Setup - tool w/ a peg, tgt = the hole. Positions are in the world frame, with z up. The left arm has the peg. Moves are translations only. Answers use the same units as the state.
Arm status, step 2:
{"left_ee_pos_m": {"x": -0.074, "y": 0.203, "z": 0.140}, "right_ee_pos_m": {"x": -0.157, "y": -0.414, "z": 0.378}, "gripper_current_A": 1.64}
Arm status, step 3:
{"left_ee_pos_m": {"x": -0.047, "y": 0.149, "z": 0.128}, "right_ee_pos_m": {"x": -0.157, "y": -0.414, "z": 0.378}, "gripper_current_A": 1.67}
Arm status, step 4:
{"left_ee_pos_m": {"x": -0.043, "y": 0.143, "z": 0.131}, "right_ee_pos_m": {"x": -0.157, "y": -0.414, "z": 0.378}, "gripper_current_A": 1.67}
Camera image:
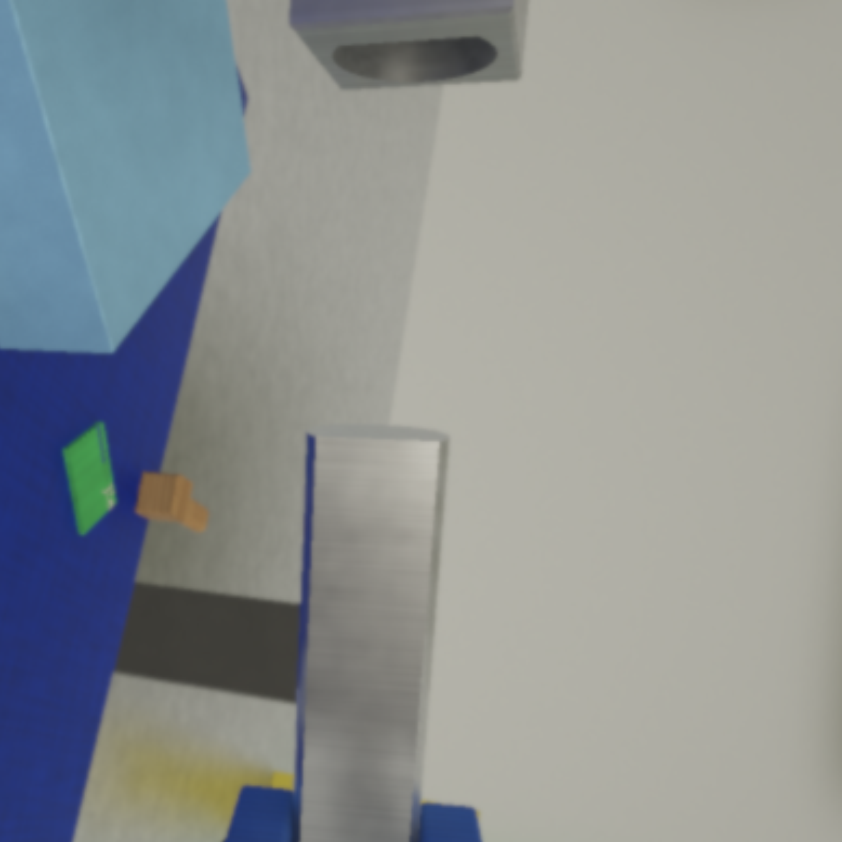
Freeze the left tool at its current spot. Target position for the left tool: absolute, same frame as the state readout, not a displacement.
{"x": -0.043, "y": 0.143, "z": 0.131}
